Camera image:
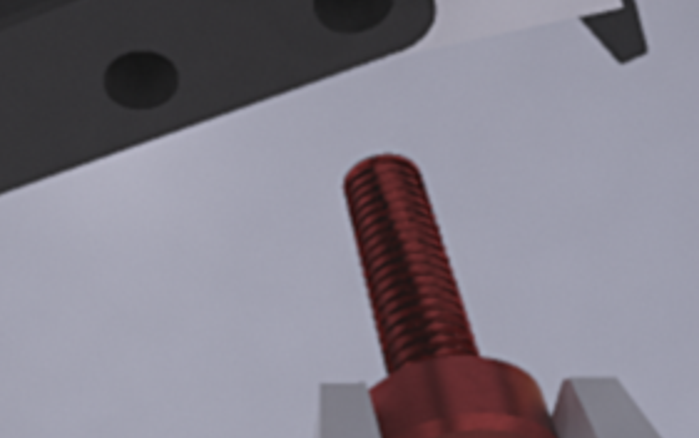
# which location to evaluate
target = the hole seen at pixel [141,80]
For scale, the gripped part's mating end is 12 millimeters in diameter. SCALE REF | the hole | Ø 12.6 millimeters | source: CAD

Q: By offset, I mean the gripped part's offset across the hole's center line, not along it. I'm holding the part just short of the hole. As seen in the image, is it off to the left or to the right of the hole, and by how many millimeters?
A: To the right, 34.3 mm
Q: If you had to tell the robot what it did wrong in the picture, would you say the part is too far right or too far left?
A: I'd say it's too far right.
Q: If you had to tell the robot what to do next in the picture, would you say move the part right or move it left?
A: I'd say move it left.
